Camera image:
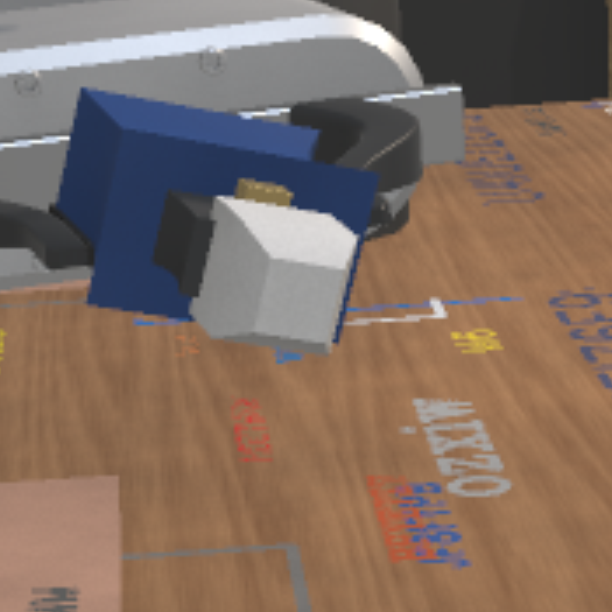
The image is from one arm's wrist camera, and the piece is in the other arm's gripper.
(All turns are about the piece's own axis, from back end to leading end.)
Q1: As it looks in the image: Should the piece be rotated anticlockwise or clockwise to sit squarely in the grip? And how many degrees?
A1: anticlockwise, 17 degrees
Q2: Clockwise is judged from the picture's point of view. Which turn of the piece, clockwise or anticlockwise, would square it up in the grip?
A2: anticlockwise
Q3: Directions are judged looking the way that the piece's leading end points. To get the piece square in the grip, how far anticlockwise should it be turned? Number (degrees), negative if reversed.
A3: -17
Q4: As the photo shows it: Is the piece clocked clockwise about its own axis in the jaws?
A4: yes
